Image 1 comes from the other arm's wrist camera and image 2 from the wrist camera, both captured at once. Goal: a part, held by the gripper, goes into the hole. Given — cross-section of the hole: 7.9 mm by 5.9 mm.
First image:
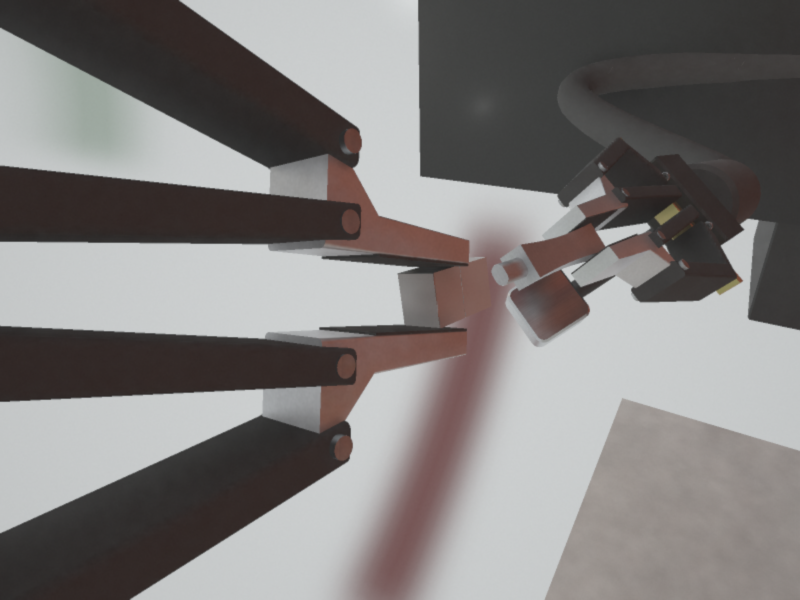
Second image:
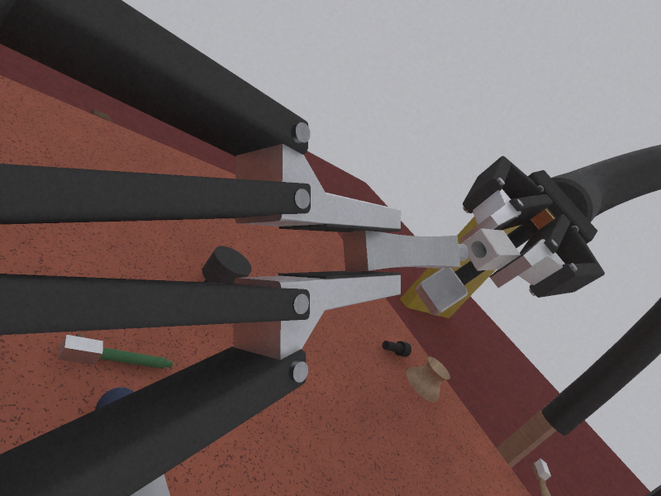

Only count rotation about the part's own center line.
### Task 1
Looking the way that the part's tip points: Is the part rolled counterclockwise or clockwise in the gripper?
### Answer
Counterclockwise
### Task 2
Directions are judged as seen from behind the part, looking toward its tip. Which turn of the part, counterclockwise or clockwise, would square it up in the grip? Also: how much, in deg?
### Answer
6.1° clockwise
